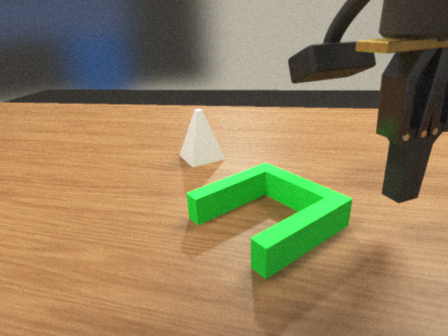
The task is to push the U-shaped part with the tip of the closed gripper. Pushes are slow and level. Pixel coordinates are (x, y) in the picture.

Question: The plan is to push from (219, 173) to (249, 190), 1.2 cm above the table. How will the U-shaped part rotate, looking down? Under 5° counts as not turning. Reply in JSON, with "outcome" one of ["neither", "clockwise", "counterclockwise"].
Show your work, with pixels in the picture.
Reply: In the picture, it goes mostly right.
The center of mass is at (274, 204).
The push's line passes through the center of mass.
Pushing right, through the center of mass, slides it with almost no turn.
Answer: {"outcome": "neither"}
